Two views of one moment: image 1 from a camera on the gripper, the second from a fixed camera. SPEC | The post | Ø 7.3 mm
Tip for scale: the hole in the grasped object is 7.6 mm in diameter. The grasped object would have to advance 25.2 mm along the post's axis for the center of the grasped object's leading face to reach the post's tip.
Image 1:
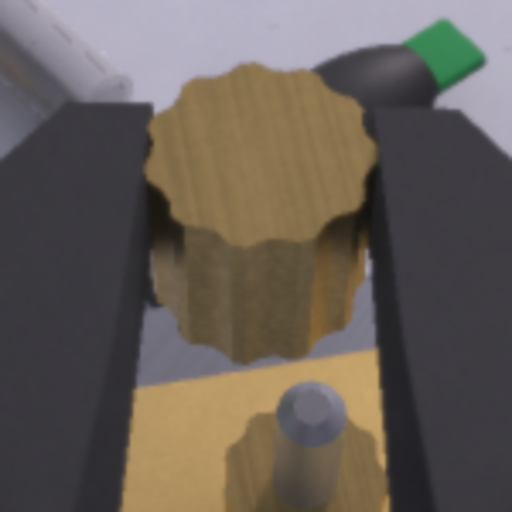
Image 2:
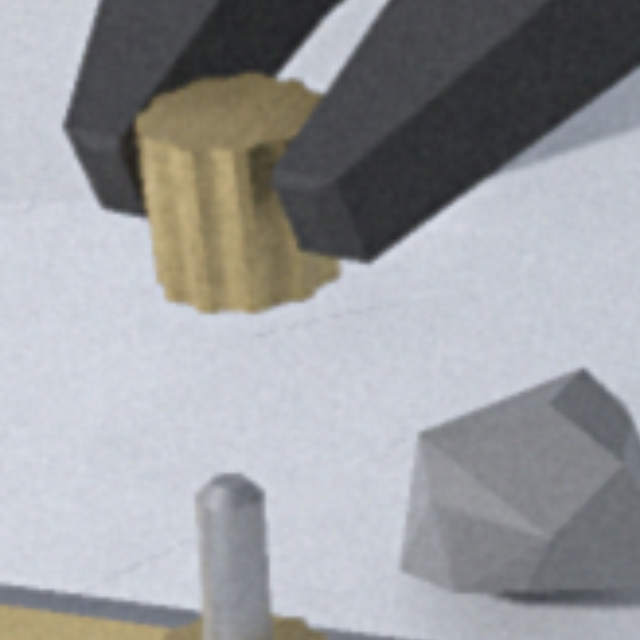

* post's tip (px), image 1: (312, 407)
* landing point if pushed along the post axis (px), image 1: (255, 388)
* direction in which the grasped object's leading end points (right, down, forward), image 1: [-0.02, 0.65, 0.76]
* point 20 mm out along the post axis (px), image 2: (217, 303)
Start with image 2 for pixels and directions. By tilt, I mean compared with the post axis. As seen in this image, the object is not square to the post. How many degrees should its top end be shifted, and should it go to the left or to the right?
2.9 degrees, to the right
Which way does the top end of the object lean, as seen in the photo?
Left
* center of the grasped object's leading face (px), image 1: (258, 272)
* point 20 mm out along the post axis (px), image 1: (321, 319)
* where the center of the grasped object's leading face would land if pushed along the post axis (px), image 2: (264, 498)
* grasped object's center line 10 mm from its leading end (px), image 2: (240, 183)
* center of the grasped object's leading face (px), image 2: (250, 272)
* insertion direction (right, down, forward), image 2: [0.01, 0.95, 0.31]
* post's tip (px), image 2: (228, 480)
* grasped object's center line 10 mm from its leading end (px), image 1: (259, 207)
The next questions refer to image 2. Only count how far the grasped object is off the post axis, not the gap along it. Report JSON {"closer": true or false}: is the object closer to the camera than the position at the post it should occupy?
{"closer": true}
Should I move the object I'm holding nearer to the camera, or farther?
I should move it farther.
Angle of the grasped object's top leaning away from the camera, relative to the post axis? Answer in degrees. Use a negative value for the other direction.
-4.3
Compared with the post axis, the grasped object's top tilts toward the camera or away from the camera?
toward
